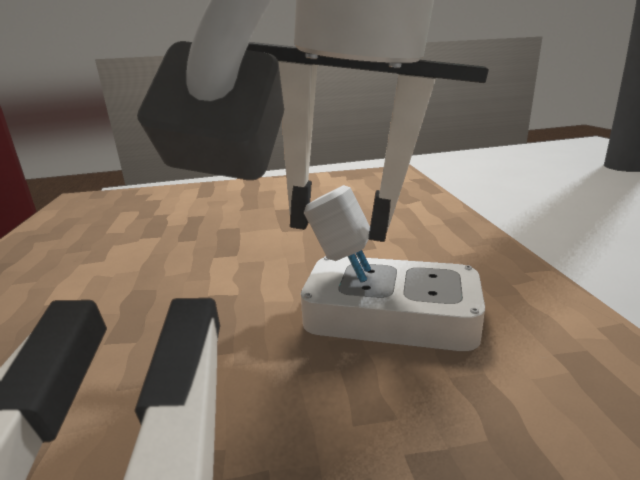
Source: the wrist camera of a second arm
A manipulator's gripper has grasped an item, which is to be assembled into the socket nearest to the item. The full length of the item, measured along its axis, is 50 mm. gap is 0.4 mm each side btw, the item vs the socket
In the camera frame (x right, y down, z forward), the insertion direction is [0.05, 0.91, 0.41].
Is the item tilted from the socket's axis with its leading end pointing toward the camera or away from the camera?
toward
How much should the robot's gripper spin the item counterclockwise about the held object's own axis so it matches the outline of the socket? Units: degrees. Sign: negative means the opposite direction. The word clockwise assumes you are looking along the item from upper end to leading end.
-4
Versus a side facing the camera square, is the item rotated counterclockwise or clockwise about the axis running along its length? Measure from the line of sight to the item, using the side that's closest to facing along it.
clockwise
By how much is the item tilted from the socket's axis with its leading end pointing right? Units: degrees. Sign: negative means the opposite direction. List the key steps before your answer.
Leading end at x=366, y=275
30 mm back along its center line: x=342, y=227
If it were straight, that would be at x=366, y=225
The difference has a component of 24.5 px left
At about 1.87 px/mm, that's 24.5 / 1.87 = 13.1 mm
Its upper end leans asin(13.1 / 30) = 26° that way, so its leading end points right
Answer: 26
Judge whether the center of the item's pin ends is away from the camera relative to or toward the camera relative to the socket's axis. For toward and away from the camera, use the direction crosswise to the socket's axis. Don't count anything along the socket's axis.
toward
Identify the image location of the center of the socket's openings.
x=368, y=279
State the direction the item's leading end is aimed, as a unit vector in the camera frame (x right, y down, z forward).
[0.45, 0.89, 0.11]
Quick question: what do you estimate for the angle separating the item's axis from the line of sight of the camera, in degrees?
77
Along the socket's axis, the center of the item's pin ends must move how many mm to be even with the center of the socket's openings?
5.0 mm
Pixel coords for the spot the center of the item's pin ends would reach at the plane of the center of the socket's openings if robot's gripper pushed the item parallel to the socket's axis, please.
x=366, y=283
